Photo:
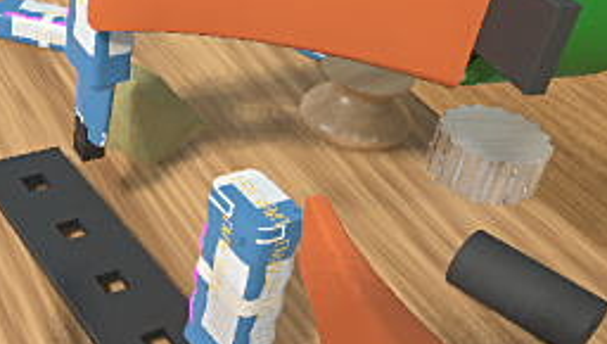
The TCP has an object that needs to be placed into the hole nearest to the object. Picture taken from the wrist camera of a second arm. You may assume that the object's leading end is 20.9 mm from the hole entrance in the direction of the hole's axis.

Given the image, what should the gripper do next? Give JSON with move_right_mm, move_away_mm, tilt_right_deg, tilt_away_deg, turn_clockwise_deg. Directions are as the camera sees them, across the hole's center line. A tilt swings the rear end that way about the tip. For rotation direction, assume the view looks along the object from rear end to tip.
{"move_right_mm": -3.1, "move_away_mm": -5.5, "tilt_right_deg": -1, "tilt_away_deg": 4, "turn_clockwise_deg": -2}
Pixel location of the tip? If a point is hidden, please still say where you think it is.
[88, 153]
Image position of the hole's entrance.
[72, 228]
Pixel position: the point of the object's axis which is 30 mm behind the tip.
[97, 52]
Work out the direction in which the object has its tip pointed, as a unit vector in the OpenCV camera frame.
[-0.10, 0.72, 0.69]
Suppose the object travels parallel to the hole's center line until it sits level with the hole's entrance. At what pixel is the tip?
[84, 217]
